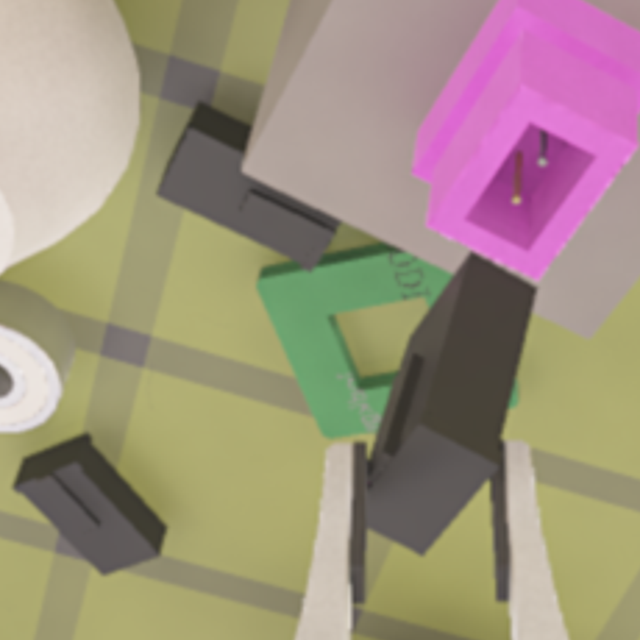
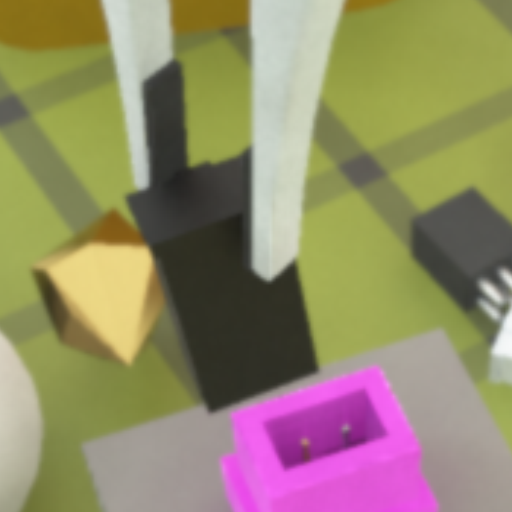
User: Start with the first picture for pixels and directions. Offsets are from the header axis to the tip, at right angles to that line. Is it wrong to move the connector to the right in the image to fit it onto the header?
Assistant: No

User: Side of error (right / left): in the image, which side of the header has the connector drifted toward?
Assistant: Left

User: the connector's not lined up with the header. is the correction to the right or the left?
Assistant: to the right

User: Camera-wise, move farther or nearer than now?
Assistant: Nearer

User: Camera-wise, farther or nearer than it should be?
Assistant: Farther

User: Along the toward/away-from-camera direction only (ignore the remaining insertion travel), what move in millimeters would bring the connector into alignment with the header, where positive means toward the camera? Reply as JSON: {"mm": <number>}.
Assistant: {"mm": 6.9}

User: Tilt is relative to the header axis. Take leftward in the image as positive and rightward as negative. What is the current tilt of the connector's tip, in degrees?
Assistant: -6.8°

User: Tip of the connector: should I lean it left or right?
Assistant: Left.

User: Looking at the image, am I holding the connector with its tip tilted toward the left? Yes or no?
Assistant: No

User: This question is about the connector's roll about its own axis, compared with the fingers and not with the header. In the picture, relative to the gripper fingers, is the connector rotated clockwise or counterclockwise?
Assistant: It's rotated clockwise.
